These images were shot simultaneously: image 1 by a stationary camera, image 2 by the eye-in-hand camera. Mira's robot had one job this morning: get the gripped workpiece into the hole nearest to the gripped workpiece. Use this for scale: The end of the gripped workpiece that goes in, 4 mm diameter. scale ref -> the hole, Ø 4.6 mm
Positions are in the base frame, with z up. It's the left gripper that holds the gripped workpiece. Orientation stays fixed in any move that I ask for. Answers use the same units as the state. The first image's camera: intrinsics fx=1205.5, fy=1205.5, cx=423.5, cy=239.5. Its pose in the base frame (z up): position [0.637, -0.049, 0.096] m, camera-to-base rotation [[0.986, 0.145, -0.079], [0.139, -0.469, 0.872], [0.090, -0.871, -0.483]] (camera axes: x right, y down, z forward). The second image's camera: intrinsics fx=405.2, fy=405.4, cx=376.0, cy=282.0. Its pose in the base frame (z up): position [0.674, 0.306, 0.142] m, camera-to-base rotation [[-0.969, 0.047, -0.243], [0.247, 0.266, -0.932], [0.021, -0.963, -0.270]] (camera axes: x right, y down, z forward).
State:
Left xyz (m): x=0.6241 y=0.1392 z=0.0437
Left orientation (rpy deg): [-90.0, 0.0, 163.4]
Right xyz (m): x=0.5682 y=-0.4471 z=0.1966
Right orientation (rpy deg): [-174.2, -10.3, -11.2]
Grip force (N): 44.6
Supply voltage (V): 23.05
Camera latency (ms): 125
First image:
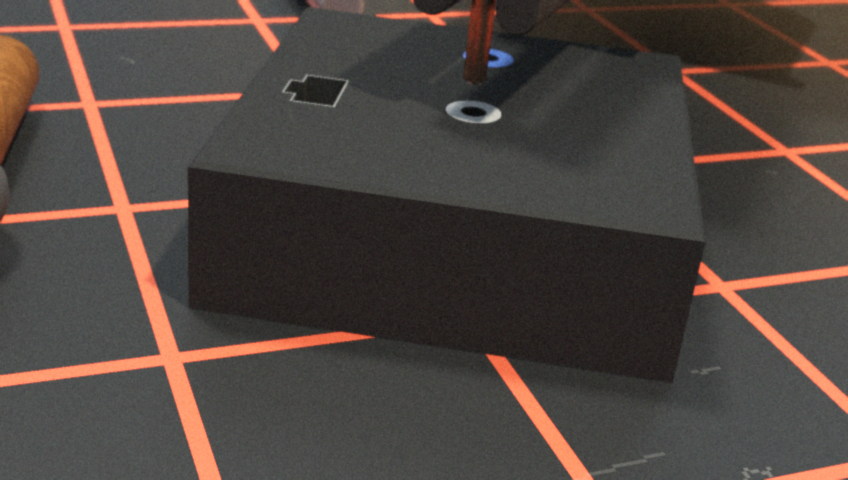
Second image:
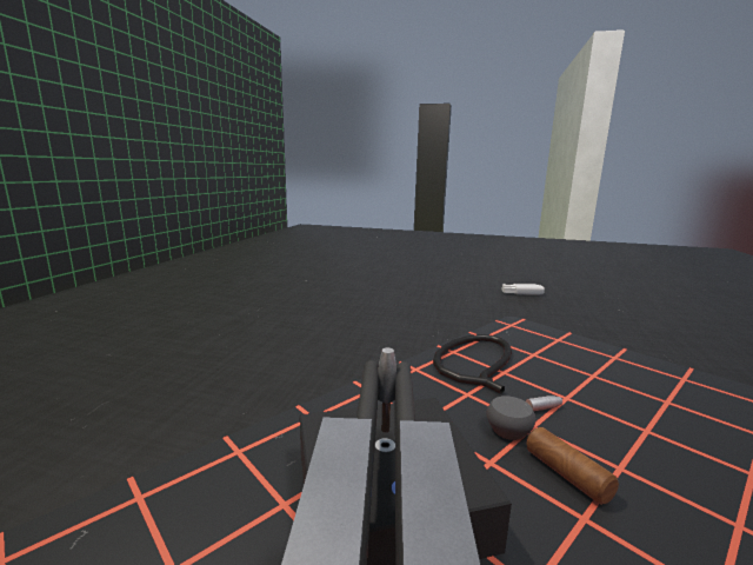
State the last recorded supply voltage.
23.05 V
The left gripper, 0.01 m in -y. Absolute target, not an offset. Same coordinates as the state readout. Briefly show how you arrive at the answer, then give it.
Now at x=0.6241 y=0.1392 z=0.0437
Move by x=0.0000 y=-0.0100 z=0.0000
x: 0.6241 + 0.0000 = 0.6241
y: 0.1392 - 0.0100 = 0.1292
z: 0.0437 + 0.0000 = 0.0437
So: x=0.6241 y=0.1292 z=0.0437
